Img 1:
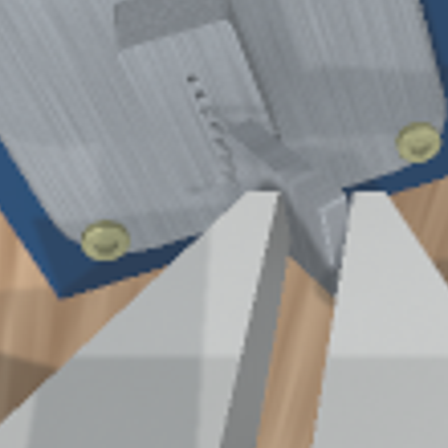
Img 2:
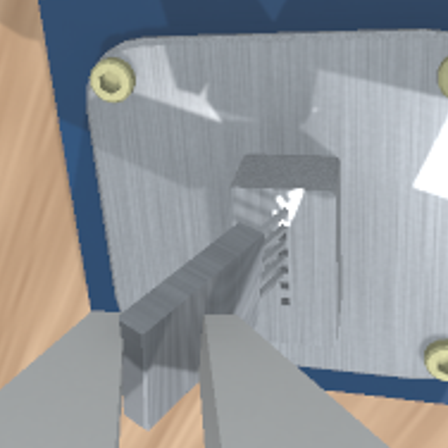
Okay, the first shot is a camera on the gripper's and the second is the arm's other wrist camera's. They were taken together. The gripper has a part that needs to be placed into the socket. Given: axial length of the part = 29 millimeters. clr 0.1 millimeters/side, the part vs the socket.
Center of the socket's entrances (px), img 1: [206, 111]
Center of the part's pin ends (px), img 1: [217, 142]
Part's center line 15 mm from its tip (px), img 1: [280, 195]
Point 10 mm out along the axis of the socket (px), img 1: [215, 162]
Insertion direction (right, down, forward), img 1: [-0.29, -0.66, 0.69]
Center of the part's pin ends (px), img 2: [283, 243]
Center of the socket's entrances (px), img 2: [283, 269]
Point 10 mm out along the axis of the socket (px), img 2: [272, 316]
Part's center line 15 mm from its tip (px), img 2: [213, 305]
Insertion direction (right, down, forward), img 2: [0.28, -0.38, 0.88]
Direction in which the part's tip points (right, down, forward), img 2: [0.64, -0.36, 0.67]
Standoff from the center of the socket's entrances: 1 mm
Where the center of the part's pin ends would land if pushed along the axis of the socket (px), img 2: [284, 240]
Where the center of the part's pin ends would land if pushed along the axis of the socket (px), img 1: [216, 139]
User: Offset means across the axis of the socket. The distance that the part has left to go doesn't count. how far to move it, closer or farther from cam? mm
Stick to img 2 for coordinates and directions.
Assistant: farther, 4 mm
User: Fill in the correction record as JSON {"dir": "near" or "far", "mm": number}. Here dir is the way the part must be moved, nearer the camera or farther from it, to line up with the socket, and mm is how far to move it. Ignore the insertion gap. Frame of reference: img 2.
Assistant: {"dir": "far", "mm": 4}
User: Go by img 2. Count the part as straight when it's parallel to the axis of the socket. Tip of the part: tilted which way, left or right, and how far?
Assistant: 23° to the right
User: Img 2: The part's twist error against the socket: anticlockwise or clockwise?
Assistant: The twist error is clockwise.
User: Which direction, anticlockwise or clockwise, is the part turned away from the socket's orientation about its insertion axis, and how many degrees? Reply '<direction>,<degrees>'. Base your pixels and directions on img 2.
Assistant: clockwise,8
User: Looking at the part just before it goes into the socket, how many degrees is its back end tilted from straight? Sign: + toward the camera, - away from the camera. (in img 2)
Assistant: -7°
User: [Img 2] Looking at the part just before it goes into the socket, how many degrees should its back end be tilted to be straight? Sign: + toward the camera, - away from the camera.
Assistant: +7°
